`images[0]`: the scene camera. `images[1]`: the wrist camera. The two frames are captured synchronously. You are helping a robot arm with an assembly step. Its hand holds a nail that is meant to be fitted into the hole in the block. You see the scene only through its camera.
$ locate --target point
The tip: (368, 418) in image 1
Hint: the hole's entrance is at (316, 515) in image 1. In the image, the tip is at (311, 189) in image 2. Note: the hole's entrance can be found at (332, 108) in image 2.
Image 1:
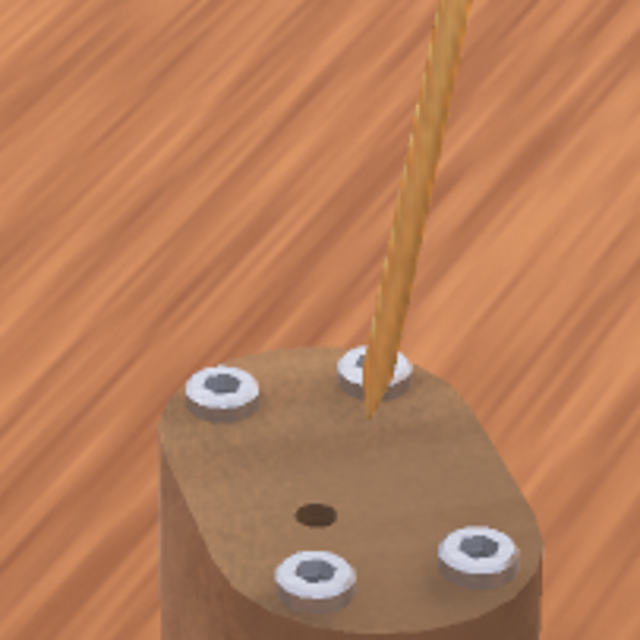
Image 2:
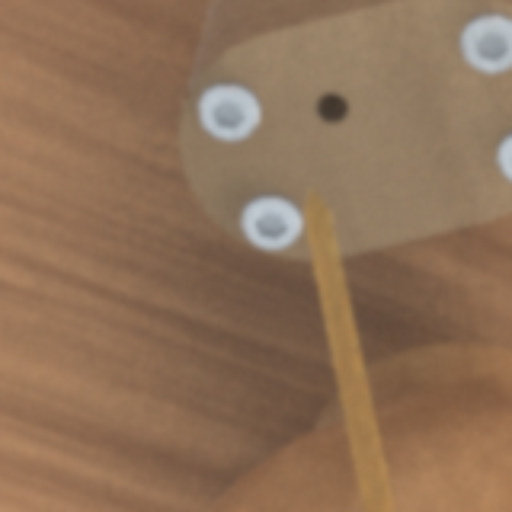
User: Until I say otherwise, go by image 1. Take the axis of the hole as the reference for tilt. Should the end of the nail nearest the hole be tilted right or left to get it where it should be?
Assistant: right
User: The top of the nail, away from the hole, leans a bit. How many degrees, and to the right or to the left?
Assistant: 10.0° to the right
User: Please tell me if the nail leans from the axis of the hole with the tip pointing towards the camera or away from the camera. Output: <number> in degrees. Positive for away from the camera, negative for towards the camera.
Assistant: -10.9
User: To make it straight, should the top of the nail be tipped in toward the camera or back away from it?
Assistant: It should be tipped 10.9 degrees in toward the camera.
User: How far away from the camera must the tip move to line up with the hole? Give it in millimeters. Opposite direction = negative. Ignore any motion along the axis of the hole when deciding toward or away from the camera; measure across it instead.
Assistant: 1
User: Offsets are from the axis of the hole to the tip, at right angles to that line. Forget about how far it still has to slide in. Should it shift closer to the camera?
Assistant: No
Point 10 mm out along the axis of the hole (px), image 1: (318, 380)
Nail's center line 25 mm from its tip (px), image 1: (448, 33)
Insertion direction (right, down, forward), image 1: [0.04, 0.88, 0.47]
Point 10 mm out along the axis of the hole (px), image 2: (324, 165)
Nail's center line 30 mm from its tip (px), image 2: (367, 454)
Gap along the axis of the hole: 8 mm
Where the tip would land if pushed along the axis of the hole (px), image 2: (318, 143)
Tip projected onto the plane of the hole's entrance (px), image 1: (366, 527)
